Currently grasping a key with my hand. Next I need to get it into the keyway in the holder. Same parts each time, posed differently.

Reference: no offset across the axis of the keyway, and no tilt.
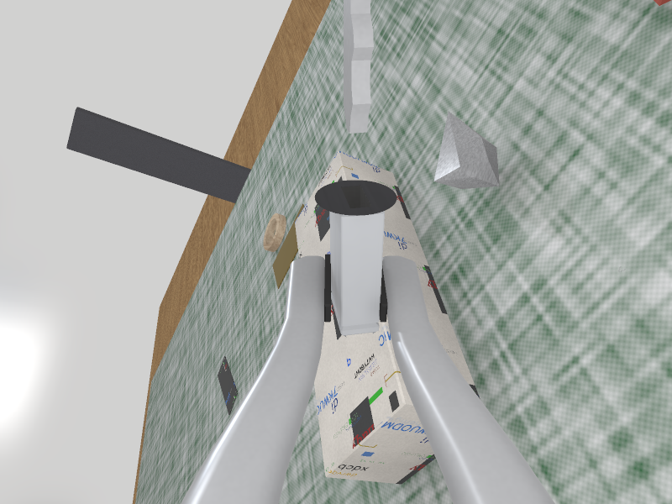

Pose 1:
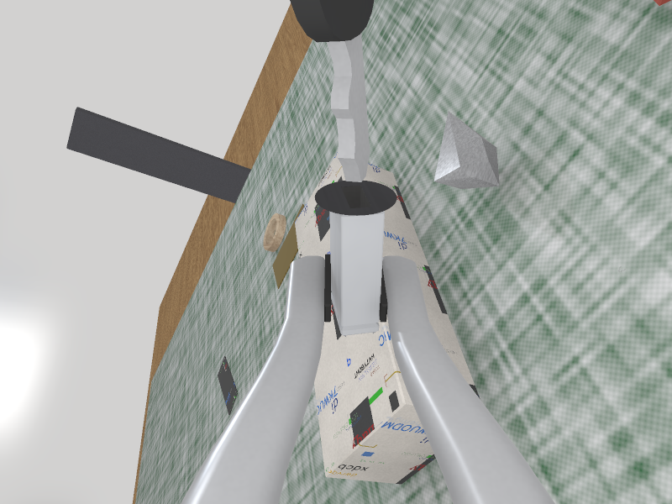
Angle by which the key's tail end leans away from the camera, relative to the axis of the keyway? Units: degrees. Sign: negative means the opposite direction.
-2

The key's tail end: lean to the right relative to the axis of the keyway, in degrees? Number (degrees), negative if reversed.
-6

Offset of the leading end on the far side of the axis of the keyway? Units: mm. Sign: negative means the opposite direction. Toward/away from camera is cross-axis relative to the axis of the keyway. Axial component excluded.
-0.4

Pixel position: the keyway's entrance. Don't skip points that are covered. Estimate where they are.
[355, 196]

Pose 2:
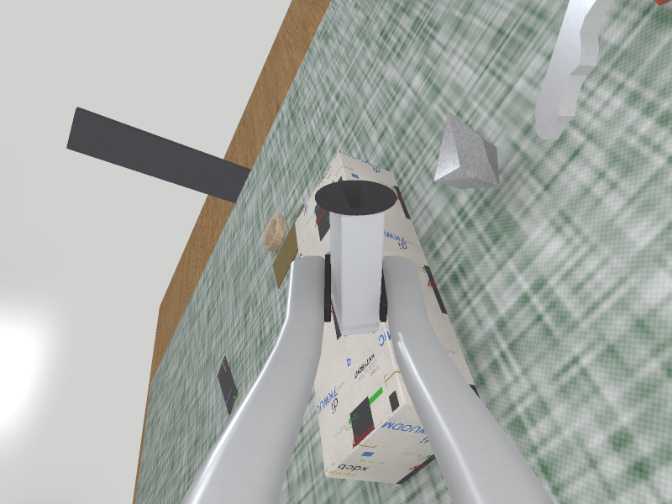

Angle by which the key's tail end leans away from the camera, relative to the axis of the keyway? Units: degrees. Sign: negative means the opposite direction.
-5

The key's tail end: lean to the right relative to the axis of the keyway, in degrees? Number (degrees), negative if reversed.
5

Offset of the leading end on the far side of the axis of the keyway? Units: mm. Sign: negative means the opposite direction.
11.8

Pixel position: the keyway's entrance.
[355, 196]

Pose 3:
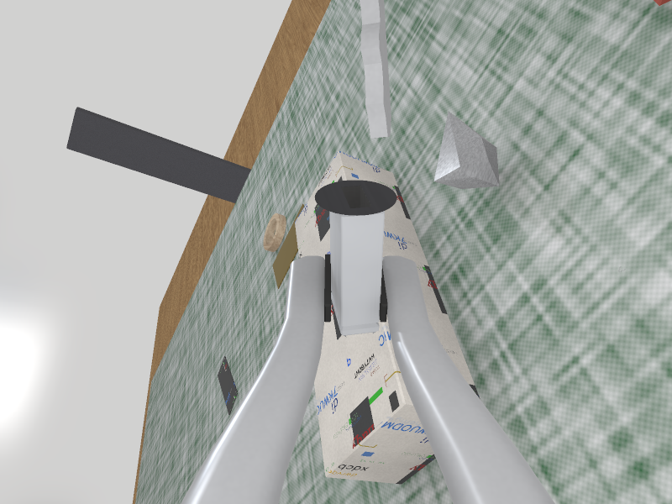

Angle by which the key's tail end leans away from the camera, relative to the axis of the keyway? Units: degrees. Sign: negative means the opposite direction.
19

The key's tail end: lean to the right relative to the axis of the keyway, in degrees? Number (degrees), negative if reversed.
-6

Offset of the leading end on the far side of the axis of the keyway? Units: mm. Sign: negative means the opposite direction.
1.1

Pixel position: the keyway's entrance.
[355, 196]
